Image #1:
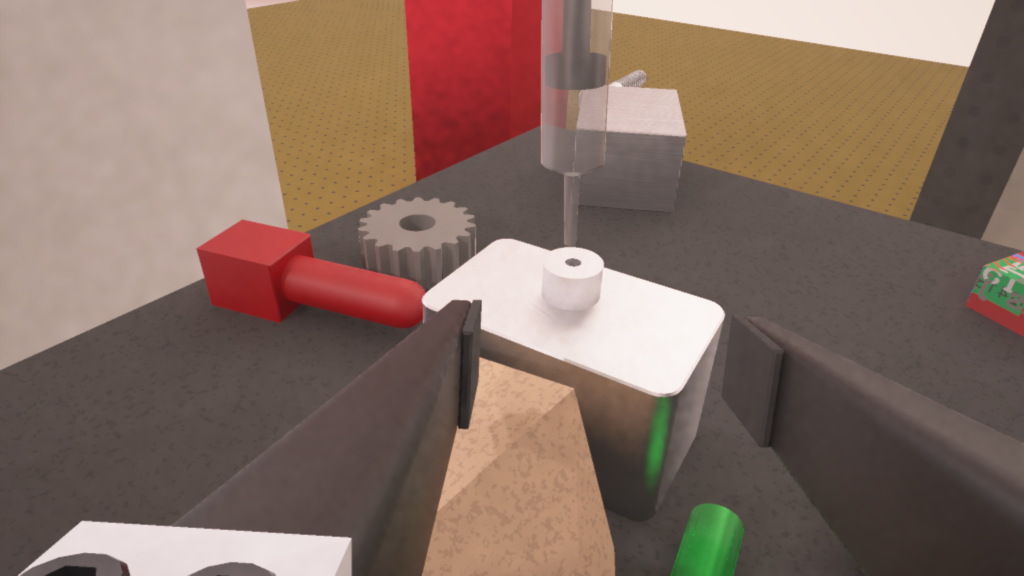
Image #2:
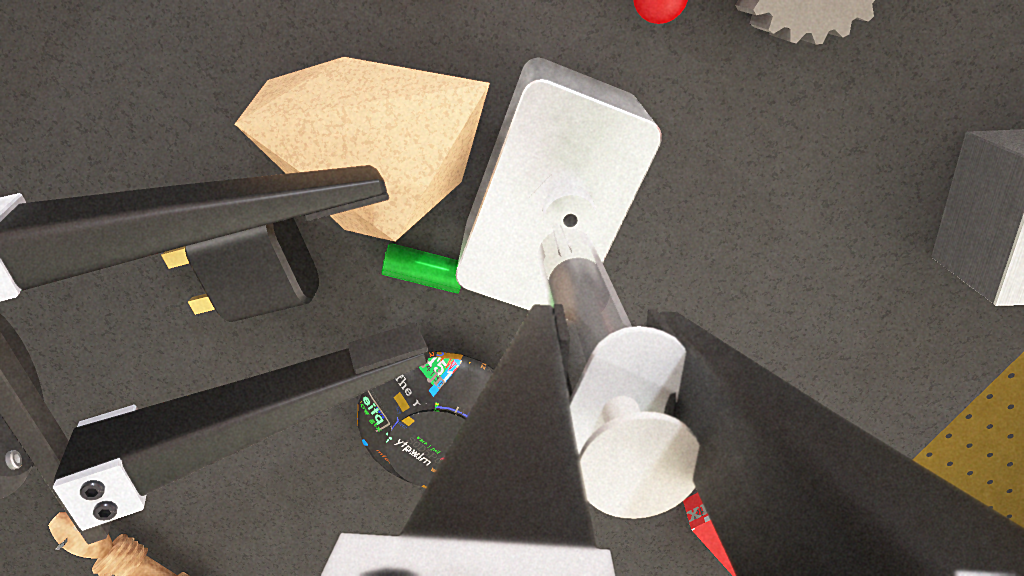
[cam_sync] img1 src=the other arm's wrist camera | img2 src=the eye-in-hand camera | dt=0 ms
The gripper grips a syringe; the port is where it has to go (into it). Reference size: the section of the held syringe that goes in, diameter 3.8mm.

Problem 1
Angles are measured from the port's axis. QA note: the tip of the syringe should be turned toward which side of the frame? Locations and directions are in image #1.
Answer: Left

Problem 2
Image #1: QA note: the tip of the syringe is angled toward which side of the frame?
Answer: Right

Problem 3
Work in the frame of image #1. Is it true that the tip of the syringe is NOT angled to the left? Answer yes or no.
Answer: yes

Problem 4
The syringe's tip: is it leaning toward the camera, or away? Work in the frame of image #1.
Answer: toward

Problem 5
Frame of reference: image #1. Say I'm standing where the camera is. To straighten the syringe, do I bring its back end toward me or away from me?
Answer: Toward

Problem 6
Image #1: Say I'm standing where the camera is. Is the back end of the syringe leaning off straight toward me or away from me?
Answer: Away

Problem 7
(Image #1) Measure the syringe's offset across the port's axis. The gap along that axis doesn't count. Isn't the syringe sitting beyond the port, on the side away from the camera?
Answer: No

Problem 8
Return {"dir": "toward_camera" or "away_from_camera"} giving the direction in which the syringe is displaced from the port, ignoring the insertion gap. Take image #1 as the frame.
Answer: {"dir": "toward_camera"}

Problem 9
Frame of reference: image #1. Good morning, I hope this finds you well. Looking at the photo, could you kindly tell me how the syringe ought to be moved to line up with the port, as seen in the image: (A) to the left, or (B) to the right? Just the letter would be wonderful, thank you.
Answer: B
